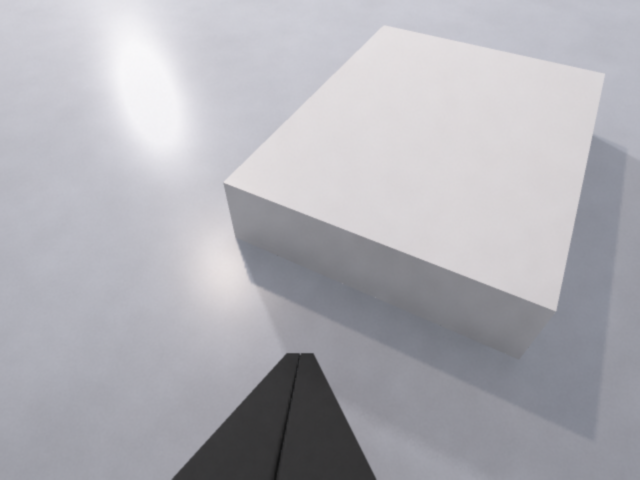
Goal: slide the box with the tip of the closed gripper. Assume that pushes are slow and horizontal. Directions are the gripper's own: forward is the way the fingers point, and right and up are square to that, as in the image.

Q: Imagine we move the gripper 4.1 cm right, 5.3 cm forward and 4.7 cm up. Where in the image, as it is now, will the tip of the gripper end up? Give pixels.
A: (416, 198)

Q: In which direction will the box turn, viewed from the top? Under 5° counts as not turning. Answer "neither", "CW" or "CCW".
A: neither

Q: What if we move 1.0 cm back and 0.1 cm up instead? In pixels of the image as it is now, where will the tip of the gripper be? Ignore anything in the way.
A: (298, 389)
